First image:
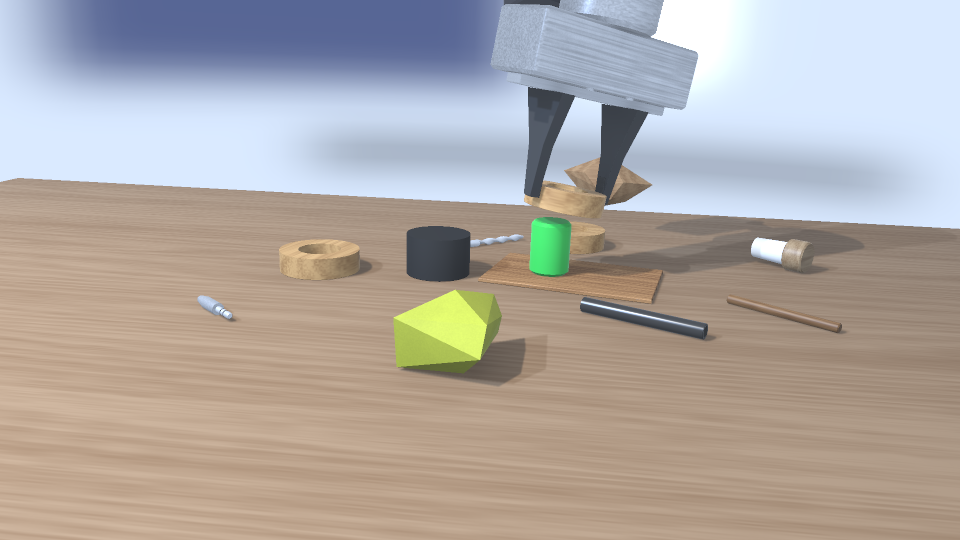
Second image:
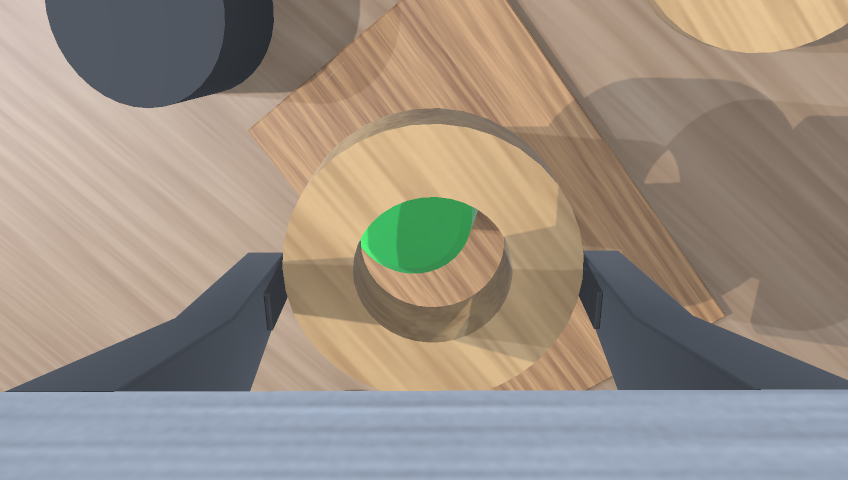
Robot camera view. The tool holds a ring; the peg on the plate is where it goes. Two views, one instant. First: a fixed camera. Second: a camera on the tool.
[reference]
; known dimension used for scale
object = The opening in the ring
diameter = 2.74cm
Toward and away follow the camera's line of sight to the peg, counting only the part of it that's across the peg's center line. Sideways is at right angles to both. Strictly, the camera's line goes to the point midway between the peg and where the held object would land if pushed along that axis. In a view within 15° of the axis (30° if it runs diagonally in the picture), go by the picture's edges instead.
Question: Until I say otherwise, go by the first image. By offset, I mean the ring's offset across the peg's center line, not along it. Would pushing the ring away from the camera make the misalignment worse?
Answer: Yes
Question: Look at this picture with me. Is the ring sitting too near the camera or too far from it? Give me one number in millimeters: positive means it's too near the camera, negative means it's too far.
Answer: -2 mm
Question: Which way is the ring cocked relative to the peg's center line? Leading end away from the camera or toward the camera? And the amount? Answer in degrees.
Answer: 4° toward
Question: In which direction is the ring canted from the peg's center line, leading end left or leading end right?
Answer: Left
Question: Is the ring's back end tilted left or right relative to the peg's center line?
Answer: Right
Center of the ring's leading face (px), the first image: [562, 208]
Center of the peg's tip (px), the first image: [551, 220]
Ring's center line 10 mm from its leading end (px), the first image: [565, 193]
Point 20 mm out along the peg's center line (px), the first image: [553, 190]
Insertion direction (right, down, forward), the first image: [-0.03, 0.96, 0.27]
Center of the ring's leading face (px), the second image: [432, 243]
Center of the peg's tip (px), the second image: [407, 217]
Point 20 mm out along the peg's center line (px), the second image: [384, 251]
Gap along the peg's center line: 8 mm
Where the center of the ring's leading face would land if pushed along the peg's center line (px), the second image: [438, 230]
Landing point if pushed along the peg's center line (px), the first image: [561, 220]
